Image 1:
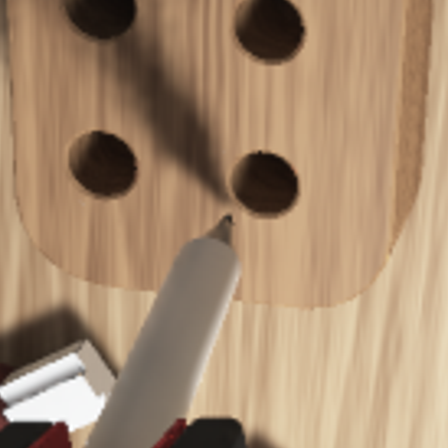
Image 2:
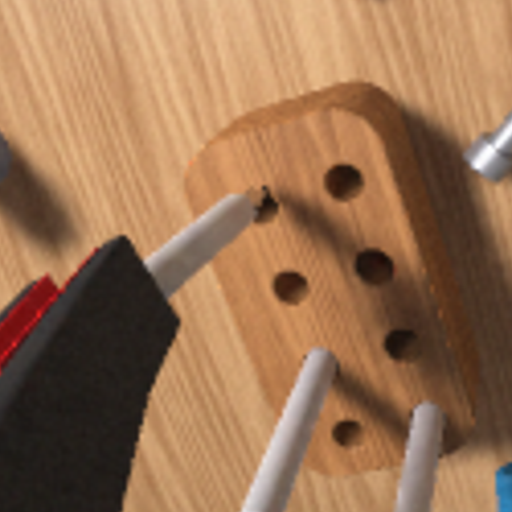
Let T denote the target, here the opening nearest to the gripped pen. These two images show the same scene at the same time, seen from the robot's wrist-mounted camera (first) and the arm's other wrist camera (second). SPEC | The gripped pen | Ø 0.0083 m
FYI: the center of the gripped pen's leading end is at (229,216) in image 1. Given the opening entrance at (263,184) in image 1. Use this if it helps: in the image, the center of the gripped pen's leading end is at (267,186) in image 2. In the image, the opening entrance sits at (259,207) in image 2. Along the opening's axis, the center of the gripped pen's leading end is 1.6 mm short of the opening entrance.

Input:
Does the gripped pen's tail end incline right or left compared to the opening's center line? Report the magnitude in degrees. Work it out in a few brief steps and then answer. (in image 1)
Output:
Leading end at (229,216)
50 mm back along its center line: (159,378)
If it were straight, that would be at (115,355)
The difference has a component of 39.7 px right
At about 9.14 px/mm, that's 39.7 / 9.14 = 4.3 mm
Its tail end leans asin(4.3 / 50) = 5° that way, so its leading end points left
Final answer: right, 5°
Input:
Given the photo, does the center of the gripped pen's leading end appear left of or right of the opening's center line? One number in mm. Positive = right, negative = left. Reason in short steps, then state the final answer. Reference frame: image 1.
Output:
Leading end at (229,216), opening at (263,184)
Gap along the axis ≈ 1.6 mm
Pushed straight in, it lands at (232,212)
Its miss has a component of 35.2 px left
Scale that way ≈ 7.15 px/mm
Offset = 35.2 / 7.15 = 4.9 mm
Final answer: -4.9
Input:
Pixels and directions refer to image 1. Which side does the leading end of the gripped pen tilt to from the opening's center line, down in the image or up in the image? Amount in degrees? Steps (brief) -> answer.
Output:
Leading end at (229,216)
50 mm back along its center line: (159,378)
If it were straight, that would be at (115,355)
The difference has a component of 25.5 px down in the image
At about 8.34 px/mm, that's 25.5 / 8.34 = 3.1 mm
Its tail end leans asin(3.1 / 50) = 4° that way, so its leading end points up in the image
Final answer: up, 4°
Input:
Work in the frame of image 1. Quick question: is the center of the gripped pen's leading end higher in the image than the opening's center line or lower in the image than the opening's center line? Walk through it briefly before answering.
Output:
Leading end at (229,216), opening at (263,184)
Gap along the axis ≈ 1.6 mm
Pushed straight in, it lands at (232,212)
Its miss has a component of 28.1 px down in the image
Scale that way ≈ 6.83 px/mm
Offset = 28.1 / 6.83 = 4.1 mm
Final answer: lower
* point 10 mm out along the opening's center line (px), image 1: (246,205)
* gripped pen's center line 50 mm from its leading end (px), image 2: (175,263)
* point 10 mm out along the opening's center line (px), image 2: (248,222)
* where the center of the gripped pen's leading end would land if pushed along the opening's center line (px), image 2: (268,184)
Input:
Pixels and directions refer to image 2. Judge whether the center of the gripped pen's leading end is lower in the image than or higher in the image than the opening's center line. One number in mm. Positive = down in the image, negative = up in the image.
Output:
-5.8
